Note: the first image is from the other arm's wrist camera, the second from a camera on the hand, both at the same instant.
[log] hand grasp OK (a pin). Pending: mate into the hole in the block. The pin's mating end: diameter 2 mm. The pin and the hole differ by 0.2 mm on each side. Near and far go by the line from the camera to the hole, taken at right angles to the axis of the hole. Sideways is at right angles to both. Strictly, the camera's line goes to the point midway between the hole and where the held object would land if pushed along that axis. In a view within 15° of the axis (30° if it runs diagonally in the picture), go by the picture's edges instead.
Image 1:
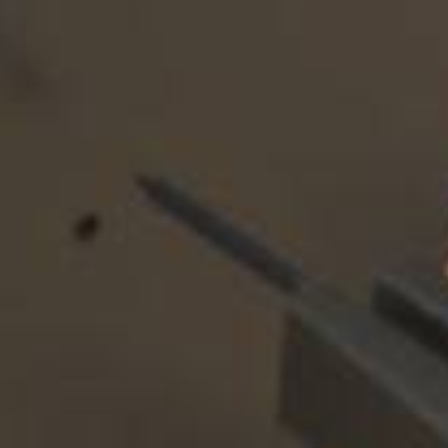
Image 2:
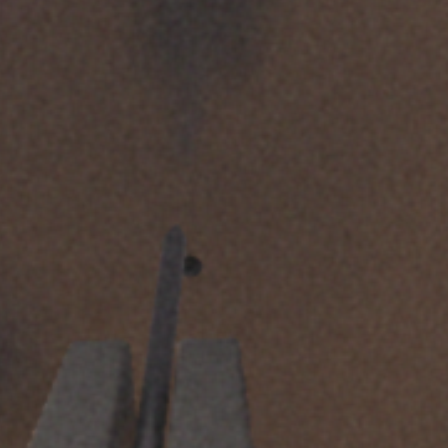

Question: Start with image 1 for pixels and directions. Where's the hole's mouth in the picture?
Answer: (87, 228)
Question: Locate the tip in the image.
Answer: (134, 174)
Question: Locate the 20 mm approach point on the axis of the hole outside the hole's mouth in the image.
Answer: (246, 365)
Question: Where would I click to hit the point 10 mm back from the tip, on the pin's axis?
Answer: (217, 231)
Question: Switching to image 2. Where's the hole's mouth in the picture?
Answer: (189, 266)
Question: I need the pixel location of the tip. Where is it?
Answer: (176, 224)
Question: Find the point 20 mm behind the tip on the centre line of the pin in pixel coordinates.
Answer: (161, 345)
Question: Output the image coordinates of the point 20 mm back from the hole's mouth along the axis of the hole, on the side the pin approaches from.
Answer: (177, 402)
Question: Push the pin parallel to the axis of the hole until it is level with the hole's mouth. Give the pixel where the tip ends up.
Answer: (180, 194)
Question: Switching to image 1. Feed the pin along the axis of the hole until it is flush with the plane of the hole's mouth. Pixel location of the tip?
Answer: (92, 140)
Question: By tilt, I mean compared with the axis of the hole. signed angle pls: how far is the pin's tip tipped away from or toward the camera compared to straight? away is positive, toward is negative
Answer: +4°
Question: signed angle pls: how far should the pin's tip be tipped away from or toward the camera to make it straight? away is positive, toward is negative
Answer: -4°
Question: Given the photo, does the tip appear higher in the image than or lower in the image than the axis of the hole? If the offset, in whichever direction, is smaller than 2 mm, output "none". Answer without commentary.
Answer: higher
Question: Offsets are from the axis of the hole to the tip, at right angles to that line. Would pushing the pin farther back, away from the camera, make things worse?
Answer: No
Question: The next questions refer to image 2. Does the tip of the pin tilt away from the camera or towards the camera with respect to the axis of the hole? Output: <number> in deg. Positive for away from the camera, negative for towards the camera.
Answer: +5
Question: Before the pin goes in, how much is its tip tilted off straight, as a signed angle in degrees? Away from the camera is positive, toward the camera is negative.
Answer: +5°
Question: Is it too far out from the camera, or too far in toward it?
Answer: Too far in toward the camera, 7.7 mm.
